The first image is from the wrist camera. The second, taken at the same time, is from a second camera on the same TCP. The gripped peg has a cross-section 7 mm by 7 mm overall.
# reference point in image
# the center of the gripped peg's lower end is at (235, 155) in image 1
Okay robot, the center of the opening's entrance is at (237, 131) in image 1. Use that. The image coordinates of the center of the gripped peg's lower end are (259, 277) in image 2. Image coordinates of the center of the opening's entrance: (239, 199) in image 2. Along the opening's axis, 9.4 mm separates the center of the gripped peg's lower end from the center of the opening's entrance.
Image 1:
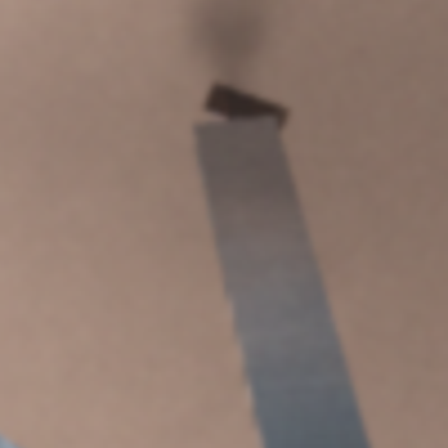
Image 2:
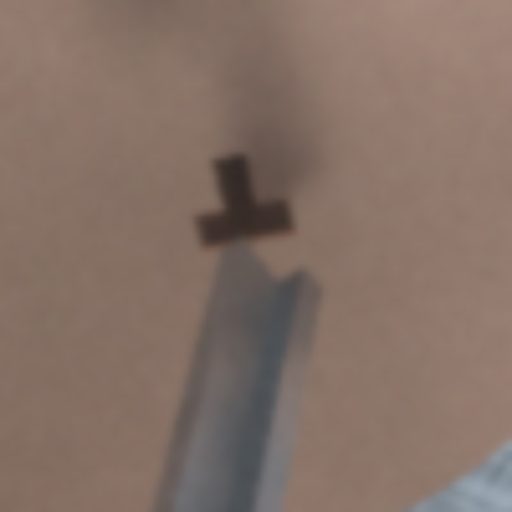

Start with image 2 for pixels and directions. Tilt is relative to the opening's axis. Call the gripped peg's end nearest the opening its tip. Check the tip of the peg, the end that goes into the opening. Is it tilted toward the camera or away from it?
Toward the camera

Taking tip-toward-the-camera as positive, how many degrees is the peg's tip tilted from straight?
2 degrees

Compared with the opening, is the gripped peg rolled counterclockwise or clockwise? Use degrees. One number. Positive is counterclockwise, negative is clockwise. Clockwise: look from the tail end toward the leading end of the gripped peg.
24

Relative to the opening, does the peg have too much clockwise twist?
No.

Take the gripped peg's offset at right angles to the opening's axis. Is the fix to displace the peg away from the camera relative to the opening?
No

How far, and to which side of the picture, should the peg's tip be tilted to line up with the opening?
5° to the left

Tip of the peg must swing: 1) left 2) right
1
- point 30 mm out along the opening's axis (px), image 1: (250, 310)
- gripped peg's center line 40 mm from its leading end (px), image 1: (306, 444)
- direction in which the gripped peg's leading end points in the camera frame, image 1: [-0.17, -0.60, 0.78]
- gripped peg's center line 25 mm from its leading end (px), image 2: (214, 466)
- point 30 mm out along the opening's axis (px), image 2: (224, 402)
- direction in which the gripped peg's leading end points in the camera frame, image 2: [0.18, -0.59, 0.78]
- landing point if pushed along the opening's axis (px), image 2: (262, 220)
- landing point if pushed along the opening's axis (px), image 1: (232, 106)

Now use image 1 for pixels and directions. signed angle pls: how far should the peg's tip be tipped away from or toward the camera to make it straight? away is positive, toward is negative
+2°

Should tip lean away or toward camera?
away
